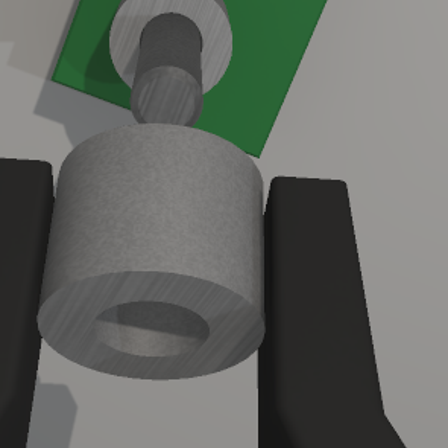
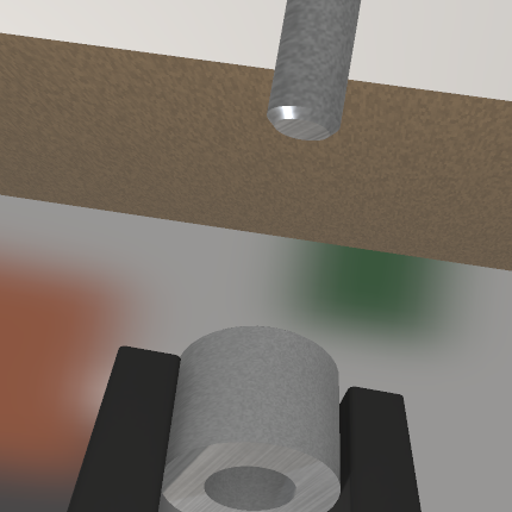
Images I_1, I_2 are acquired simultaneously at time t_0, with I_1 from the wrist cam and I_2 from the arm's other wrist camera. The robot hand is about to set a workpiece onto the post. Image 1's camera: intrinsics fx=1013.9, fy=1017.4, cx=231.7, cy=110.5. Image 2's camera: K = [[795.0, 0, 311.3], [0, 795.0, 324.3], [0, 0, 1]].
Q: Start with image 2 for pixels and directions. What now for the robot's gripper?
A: Tilt the workpiece's tail end 5° left and 34° away from the camera, pivoting on its leading end. Move the workpiece 1 mm toward the camera. Then slide it straight on.
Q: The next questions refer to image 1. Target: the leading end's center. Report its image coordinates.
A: [161, 186]
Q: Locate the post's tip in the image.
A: [166, 104]
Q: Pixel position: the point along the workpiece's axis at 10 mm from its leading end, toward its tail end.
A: [156, 261]
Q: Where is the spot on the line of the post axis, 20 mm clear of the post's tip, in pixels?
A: [163, 145]
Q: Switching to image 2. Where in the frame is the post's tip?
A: [301, 130]
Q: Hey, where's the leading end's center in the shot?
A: [258, 376]
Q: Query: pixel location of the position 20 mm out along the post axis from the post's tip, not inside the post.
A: [279, 260]
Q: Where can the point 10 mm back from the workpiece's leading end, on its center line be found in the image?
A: [254, 435]
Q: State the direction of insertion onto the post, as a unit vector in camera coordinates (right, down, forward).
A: [0.16, -0.98, 0.11]
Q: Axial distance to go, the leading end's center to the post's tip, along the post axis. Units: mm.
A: 37 mm
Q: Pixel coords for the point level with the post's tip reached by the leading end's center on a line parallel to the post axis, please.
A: [300, 131]
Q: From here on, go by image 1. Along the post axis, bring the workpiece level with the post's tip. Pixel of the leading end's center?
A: [167, 99]
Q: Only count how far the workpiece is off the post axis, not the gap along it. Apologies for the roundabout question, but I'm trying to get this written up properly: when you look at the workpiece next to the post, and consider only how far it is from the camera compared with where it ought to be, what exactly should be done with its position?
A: Move it farther from the camera
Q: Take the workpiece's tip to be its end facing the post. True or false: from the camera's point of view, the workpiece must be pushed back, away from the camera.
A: True
